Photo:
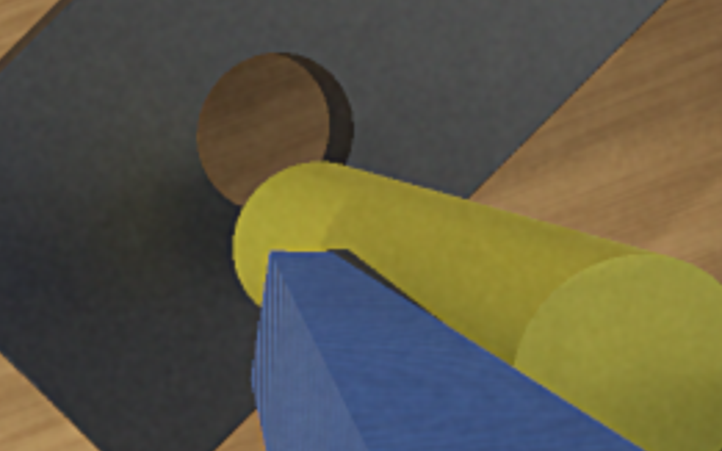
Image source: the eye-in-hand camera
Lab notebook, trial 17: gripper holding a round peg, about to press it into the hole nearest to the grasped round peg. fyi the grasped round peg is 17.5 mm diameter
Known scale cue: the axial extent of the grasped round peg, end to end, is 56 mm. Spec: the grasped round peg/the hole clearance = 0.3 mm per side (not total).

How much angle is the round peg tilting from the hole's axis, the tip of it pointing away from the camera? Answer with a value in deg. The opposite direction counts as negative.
1

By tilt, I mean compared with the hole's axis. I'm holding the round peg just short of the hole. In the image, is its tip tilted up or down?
Up

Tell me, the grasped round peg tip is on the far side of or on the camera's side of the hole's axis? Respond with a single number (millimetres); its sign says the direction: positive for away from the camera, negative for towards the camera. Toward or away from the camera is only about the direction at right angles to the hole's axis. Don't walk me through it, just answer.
2.8

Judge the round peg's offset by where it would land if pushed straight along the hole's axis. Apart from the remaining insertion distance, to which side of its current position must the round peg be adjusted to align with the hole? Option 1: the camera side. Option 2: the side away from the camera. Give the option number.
1

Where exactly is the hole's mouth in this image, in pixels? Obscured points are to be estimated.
(275, 133)

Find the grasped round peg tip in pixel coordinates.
(314, 243)

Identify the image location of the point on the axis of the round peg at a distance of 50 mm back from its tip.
(587, 356)

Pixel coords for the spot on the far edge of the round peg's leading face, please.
(392, 263)

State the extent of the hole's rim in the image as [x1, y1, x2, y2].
[197, 52, 353, 212]

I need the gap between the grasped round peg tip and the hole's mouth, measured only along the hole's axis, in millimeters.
10.9 mm

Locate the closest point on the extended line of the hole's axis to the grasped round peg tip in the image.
(318, 140)

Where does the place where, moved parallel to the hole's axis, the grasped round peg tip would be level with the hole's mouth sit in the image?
(272, 229)
